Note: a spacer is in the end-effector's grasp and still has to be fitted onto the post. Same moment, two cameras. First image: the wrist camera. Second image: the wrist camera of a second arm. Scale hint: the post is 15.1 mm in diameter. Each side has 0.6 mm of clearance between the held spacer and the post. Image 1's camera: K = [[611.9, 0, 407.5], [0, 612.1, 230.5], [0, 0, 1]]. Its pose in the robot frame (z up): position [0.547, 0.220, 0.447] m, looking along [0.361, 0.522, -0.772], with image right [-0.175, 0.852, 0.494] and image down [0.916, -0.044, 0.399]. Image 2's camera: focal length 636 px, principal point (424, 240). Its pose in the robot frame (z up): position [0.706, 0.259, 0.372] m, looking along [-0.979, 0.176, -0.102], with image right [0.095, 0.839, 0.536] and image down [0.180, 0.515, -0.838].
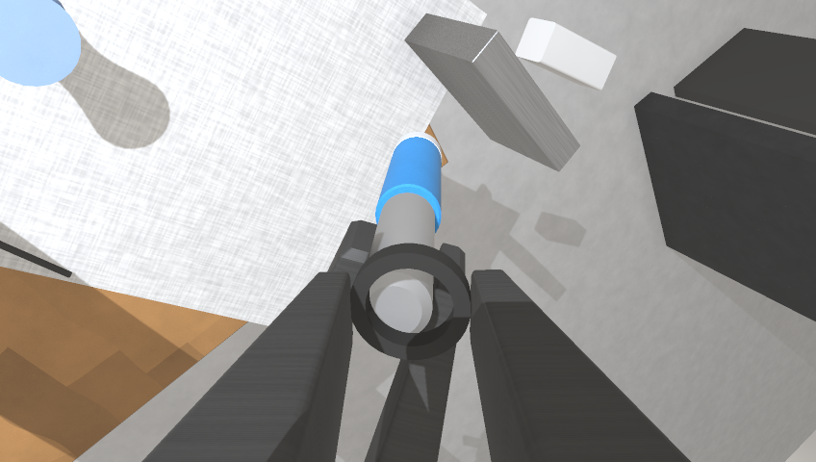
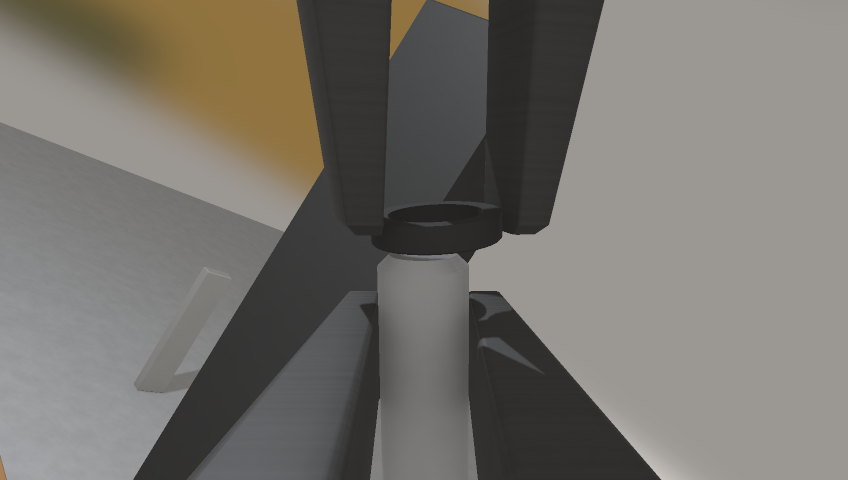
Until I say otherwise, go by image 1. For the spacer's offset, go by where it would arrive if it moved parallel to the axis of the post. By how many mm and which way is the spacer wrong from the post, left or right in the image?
3.1 mm right
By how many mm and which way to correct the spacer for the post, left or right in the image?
3.1 mm left
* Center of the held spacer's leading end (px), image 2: (436, 239)
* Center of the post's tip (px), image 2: (423, 253)
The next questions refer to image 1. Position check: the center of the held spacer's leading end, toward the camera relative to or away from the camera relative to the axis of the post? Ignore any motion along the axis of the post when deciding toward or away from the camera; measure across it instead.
Toward
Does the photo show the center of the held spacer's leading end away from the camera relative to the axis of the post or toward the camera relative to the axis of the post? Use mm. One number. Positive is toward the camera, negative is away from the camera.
4.6
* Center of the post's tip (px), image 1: (393, 311)
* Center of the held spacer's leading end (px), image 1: (411, 296)
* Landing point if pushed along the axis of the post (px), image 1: (412, 292)
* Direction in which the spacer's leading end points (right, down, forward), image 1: [0.10, -0.39, 0.92]
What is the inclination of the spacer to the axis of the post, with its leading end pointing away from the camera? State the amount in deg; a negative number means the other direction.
-2.2
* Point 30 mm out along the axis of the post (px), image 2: (421, 63)
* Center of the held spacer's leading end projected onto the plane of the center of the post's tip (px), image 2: (436, 247)
